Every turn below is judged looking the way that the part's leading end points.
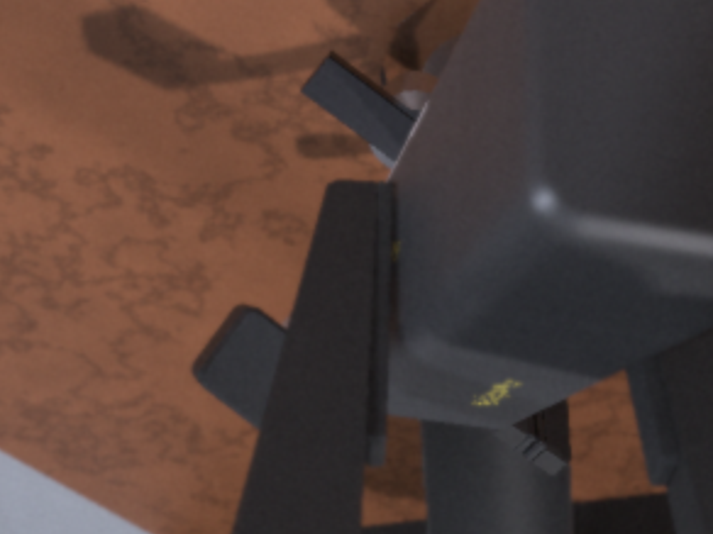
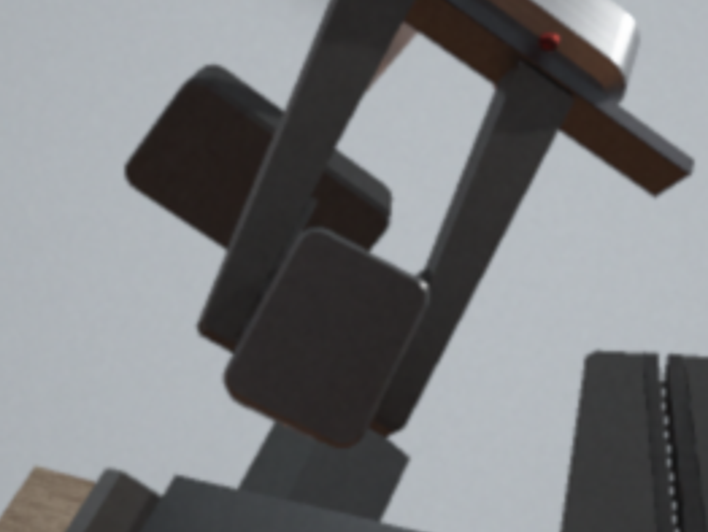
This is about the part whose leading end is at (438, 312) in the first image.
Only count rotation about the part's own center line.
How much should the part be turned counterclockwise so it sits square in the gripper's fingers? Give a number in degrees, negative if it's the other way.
2
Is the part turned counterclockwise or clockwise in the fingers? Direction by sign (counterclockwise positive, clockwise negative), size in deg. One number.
-2
